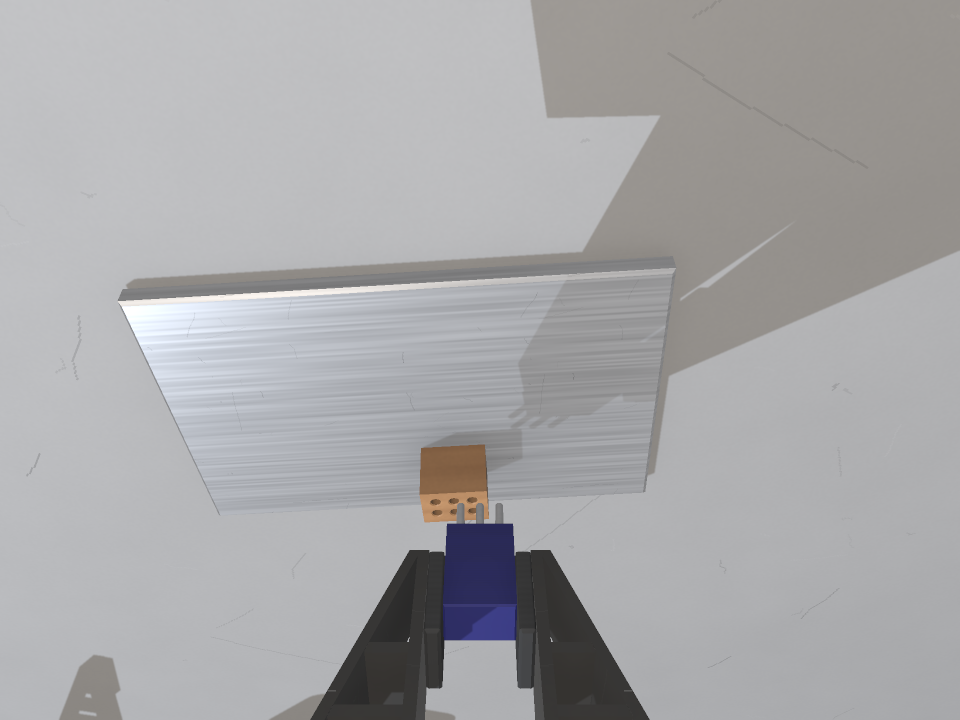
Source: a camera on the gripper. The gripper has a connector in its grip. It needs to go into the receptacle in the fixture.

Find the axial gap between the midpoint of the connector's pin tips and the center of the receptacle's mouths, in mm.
5.1 mm
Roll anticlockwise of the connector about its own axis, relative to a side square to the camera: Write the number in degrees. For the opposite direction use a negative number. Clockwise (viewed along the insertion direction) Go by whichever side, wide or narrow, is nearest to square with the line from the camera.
0
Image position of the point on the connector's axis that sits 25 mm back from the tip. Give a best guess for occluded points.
(480, 616)
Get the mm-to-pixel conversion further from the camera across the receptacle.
3.0
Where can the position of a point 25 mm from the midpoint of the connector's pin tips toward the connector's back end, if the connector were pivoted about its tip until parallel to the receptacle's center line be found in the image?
(484, 641)
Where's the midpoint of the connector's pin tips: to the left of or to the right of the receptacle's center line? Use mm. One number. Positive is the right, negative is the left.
+4.7
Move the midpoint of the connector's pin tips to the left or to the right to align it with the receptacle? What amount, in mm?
left, 4.7 mm
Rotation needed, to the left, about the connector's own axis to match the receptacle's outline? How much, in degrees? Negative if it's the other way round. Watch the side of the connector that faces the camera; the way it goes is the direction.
+3
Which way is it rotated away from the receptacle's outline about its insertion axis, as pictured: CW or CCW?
CW
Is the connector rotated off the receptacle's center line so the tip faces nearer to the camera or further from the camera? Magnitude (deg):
further, 15°
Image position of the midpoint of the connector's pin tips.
(480, 513)
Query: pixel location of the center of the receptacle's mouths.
(454, 507)
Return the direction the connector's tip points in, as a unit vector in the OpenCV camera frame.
[0.00, -0.50, 0.87]
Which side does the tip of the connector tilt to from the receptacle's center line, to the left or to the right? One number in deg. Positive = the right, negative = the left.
+1
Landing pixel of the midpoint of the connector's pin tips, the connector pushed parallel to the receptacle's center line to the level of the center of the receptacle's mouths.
(479, 490)
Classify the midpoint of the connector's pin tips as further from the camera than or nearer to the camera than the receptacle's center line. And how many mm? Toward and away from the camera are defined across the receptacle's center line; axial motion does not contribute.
nearer, 5.1 mm
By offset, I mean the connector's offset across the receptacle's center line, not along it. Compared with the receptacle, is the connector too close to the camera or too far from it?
Too close
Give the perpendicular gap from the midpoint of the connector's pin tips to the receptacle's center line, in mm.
6.9 mm
